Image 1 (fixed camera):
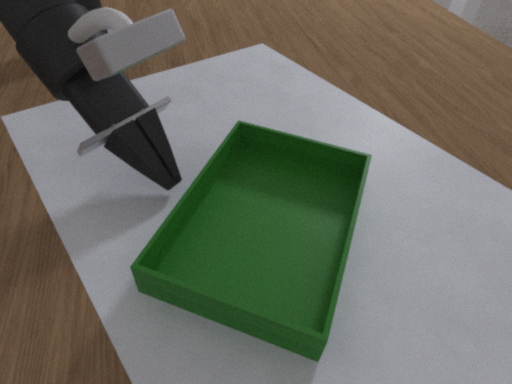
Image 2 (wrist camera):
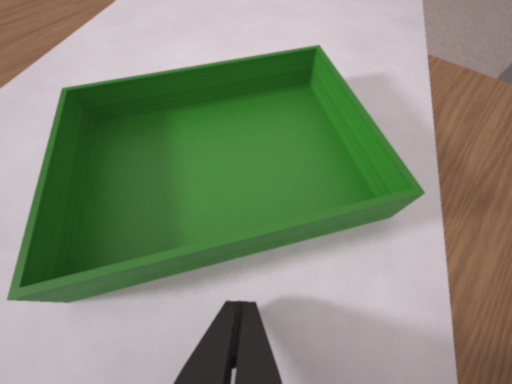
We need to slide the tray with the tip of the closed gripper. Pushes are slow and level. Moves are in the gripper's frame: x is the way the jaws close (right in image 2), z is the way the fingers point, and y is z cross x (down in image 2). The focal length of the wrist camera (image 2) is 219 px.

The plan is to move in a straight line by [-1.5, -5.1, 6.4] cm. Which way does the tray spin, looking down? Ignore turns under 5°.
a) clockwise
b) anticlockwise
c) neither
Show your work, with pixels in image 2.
The push goes from [241, 306] to [226, 173].
In image 2, it goes mostly up.
The center of mass is at [219, 155].
The push's line passes through the center of mass.
Pushing up, through the center of mass, slides it with almost no turn.
Answer: c

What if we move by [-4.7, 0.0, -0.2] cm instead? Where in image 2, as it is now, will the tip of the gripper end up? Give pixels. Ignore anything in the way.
[150, 307]
